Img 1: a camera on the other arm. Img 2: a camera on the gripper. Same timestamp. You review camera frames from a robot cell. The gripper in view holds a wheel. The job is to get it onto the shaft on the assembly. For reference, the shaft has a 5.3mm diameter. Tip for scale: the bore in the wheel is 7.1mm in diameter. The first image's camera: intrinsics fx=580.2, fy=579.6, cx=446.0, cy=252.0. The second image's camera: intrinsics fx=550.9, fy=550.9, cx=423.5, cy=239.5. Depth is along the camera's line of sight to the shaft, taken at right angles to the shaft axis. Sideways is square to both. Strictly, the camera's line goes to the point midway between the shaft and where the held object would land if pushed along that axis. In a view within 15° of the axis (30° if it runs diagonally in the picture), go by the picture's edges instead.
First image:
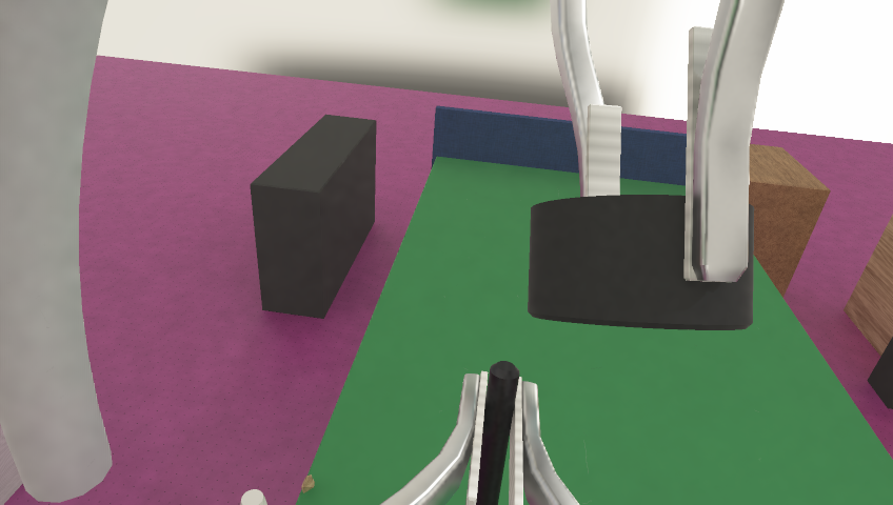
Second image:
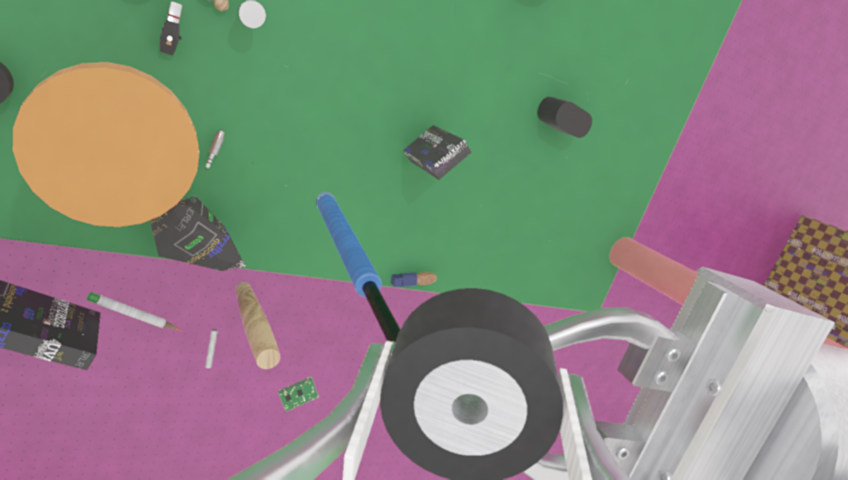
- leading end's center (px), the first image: (633, 320)
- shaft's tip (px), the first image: (505, 365)
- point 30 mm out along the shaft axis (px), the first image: (531, 203)
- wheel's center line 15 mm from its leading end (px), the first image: (635, 230)
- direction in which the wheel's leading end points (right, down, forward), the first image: [-0.04, 1.00, -0.05]
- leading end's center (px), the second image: (473, 358)
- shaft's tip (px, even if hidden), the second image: (426, 399)
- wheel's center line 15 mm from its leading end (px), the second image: (470, 398)
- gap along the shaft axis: 12.1 mm
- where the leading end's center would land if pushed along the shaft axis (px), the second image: (453, 331)
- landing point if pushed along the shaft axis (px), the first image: (618, 382)

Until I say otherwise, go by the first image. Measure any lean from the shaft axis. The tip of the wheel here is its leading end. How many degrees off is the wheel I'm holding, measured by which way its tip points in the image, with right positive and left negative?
9°

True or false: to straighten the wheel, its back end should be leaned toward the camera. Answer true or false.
true

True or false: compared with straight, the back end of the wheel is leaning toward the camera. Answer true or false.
false
